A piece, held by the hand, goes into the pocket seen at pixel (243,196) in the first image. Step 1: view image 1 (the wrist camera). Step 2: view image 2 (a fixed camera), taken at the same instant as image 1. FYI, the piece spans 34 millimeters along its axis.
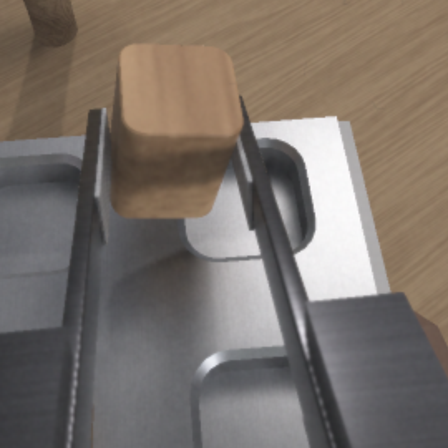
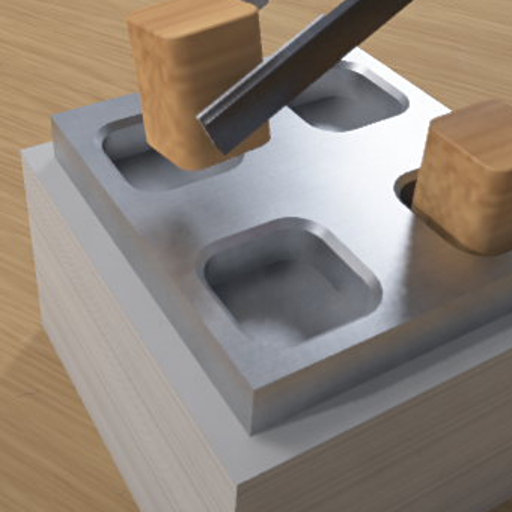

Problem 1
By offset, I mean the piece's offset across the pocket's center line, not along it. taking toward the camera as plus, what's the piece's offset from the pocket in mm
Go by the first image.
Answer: +1.5 mm
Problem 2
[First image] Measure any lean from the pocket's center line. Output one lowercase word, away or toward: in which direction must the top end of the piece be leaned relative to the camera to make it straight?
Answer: toward
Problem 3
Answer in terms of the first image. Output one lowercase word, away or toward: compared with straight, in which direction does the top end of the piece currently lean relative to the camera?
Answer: away
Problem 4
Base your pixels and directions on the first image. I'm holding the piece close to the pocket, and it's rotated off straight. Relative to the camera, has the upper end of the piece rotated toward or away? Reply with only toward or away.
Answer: away
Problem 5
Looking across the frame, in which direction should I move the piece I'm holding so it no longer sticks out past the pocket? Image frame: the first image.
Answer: To the right.
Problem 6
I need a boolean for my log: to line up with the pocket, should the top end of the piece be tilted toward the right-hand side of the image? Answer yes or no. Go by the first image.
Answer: no
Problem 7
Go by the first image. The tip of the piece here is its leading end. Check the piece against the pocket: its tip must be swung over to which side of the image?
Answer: Right
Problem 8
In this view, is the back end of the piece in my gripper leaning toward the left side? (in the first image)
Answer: No
